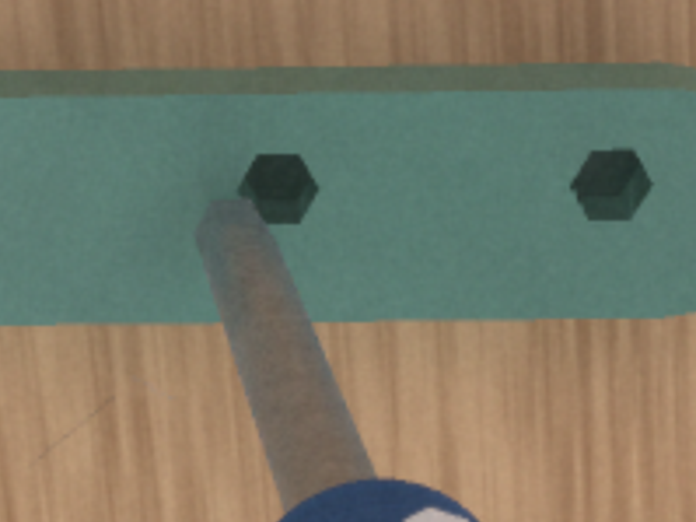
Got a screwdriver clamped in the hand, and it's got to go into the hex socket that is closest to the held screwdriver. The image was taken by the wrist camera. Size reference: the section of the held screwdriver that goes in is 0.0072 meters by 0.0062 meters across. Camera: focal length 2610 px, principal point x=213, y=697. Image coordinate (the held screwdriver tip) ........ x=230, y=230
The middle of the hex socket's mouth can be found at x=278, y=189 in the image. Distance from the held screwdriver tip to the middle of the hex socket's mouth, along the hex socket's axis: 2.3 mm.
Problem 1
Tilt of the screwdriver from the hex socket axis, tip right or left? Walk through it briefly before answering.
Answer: Tip at x=230, y=230
50 mm back along its center line: x=299, y=411
If it were straight, that would be at x=222, y=414
The difference has a component of 76.4 px right
At about 12.83 px/mm, that's 76.4 / 12.83 = 6.0 mm
Its rear end leans asin(6.0 / 50) = 7° that way, so its tip points left
Answer: Left
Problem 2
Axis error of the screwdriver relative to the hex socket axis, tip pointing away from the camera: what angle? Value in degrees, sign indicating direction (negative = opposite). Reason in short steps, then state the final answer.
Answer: Tip at x=230, y=230
50 mm back along its center line: x=299, y=411
If it were straight, that would be at x=222, y=414
The difference has a component of 2.4 px closer to the camera
At about 12.12 px/mm, that's 2.4 / 12.12 = 0.2 mm
Its rear end leans asin(0.2 / 50) = 0° that way
Answer: 0
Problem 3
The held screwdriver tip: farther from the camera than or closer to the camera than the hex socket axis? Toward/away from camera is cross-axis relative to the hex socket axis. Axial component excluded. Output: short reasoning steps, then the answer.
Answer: Tip at x=230, y=230, hex socket at x=278, y=189
Gap along the axis ≈ 2.3 mm
Pushed straight in, it lands at x=231, y=223
Its miss has a component of 34.1 px farther from the camera
Scale that way ≈ 10.26 px/mm
Offset = 34.1 / 10.26 = 3.3 mm
Answer: Farther
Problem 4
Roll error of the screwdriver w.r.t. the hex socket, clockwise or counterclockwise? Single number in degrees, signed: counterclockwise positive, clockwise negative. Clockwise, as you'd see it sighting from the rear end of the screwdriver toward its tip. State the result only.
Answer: 1
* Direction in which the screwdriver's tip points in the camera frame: [-0.10, -0.44, 0.89]
